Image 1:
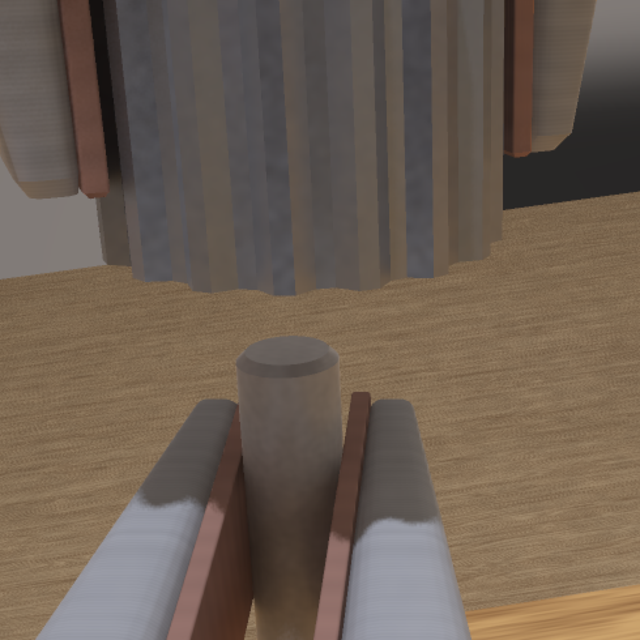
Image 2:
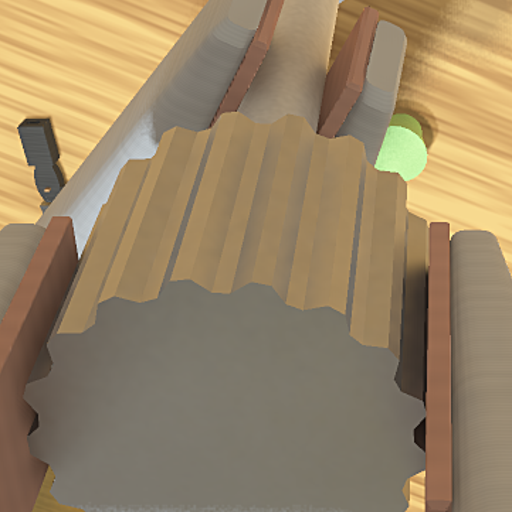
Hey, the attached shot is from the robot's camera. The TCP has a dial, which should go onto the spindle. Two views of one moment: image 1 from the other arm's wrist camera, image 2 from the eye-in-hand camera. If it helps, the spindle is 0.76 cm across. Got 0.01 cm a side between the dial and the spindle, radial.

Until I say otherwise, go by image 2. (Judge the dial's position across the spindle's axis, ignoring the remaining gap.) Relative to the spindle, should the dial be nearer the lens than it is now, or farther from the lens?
Nearer
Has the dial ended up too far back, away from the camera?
Yes
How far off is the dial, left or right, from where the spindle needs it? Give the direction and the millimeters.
1.6 mm right
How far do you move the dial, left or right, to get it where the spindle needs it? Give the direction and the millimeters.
1.6 mm left
